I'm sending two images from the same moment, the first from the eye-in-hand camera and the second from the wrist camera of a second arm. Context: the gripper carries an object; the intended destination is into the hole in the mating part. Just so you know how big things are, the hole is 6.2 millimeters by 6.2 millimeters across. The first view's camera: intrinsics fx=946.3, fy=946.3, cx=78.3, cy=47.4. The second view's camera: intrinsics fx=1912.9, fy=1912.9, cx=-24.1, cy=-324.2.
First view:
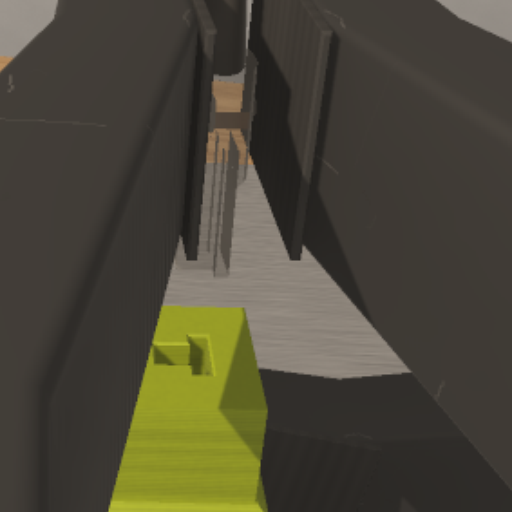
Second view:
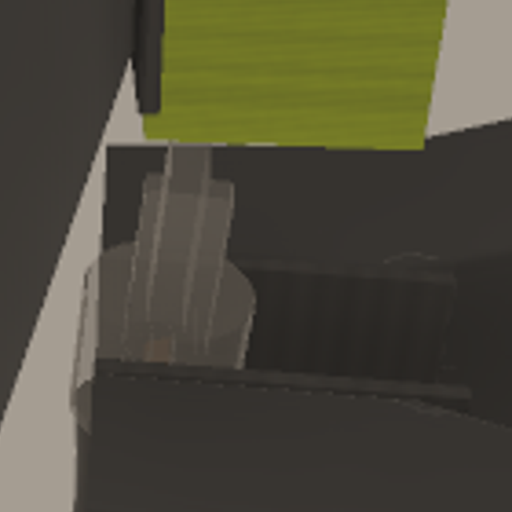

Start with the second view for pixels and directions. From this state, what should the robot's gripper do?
Swing the object's back end 4° right, pivoting on its leading end. Roll it 2° clockwise, as seen from its back end. Move the object 4 mm right and 2 mm away from the camera. Then guide it straight in.
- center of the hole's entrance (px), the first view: x=182, y=353
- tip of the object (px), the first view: x=199, y=264
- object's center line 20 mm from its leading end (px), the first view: x=212, y=101
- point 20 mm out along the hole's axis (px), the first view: x=195, y=201
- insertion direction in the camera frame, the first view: [-0.02, 0.91, 0.41]
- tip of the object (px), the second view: x=190, y=162
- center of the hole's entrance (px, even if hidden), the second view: x=272, y=47
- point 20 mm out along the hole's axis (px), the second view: x=250, y=262
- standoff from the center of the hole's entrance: 9 mm
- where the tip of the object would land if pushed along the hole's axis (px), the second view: x=197, y=64
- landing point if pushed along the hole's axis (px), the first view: x=193, y=325
